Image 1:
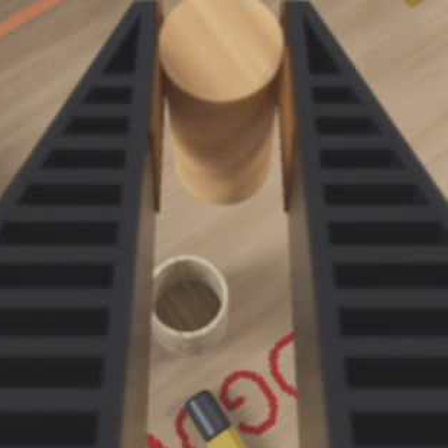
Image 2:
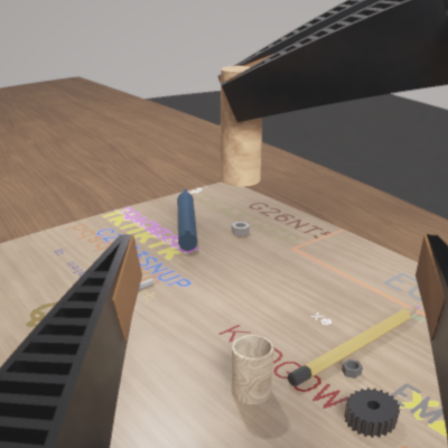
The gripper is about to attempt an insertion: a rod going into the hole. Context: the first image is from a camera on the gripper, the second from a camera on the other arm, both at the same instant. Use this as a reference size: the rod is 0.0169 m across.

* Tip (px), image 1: (223, 159)
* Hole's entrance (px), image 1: (186, 295)
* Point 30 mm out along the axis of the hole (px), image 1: (183, 265)
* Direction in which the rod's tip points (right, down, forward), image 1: [0.01, 0.40, 0.92]
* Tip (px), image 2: (240, 179)
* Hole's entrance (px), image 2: (252, 346)
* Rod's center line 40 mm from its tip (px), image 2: (242, 85)
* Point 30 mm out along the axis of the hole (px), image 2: (254, 292)
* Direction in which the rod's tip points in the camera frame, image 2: [-0.04, 0.87, 0.49]
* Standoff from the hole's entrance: 80.2 mm
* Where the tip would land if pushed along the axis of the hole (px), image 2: (236, 337)
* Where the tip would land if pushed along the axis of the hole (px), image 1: (221, 267)

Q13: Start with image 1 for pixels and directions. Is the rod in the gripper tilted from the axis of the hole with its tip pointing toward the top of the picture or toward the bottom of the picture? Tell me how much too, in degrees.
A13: Down, 0.6°

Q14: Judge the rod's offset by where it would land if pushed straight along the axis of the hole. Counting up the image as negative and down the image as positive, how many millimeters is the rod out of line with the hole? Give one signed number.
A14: -6.8 mm

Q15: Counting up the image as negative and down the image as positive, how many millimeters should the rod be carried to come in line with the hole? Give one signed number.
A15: +6.8 mm

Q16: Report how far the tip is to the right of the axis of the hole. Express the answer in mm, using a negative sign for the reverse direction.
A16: 8.4

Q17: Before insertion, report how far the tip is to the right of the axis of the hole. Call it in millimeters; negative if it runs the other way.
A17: 8.4

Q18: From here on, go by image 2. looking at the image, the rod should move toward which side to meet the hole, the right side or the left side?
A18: the right side

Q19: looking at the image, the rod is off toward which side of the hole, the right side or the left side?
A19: the left side
